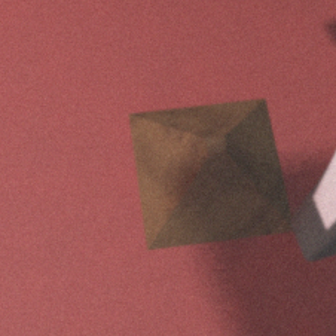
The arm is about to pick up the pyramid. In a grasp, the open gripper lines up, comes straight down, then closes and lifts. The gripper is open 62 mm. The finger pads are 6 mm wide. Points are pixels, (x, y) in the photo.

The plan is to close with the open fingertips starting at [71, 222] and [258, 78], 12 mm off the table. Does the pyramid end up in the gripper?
No
